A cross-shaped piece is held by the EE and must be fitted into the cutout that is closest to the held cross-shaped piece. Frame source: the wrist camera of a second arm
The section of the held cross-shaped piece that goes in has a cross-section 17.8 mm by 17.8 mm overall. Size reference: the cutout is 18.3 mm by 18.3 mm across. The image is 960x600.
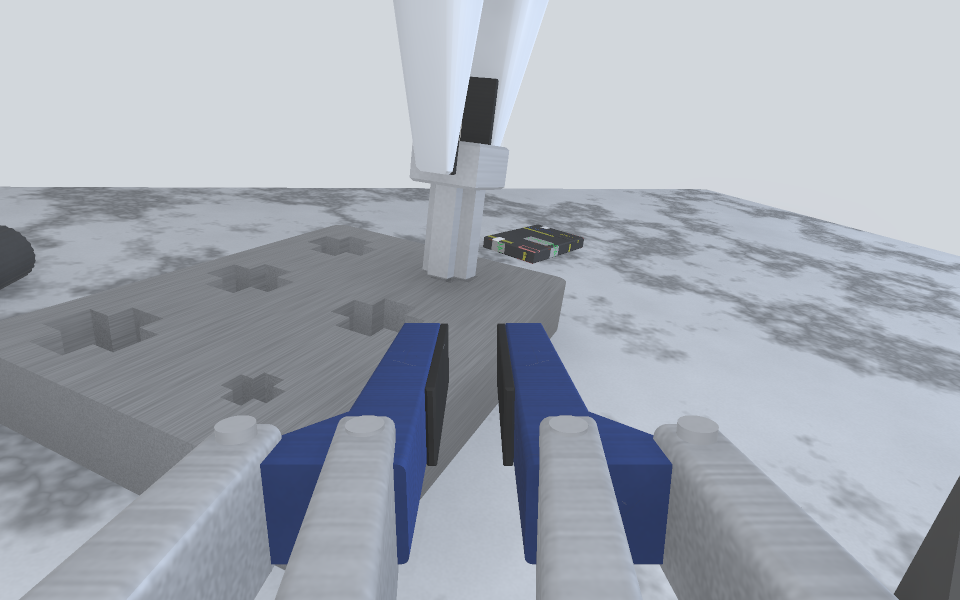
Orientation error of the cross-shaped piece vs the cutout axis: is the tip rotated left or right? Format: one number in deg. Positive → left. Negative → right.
1

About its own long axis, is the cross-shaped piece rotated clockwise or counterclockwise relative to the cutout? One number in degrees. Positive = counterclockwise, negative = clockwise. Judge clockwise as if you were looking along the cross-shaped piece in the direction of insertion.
-2

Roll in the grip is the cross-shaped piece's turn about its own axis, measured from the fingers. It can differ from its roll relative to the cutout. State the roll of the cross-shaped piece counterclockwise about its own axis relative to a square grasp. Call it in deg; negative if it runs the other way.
-2

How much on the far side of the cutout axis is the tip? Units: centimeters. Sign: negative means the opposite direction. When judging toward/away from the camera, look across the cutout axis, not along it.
-0.40

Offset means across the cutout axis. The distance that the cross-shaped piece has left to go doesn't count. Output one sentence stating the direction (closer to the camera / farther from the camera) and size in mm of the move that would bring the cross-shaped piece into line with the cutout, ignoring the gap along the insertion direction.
Move it 4.0 mm farther from the camera.

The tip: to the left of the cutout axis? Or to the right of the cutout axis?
left

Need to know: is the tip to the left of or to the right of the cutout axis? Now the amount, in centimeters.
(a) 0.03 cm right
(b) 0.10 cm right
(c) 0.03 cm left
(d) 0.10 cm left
d

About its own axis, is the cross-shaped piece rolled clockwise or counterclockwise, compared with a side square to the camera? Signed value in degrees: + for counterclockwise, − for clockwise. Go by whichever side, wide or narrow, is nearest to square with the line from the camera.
-26

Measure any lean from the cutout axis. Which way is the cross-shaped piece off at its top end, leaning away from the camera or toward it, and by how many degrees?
Away from the camera, 6°
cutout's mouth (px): (451, 273)
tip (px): (448, 274)
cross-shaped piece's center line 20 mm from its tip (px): (454, 219)
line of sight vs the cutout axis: 71°
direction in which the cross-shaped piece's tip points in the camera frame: [-0.12, 0.95, 0.28]
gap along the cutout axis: 0.12 cm
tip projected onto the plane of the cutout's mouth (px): (448, 277)
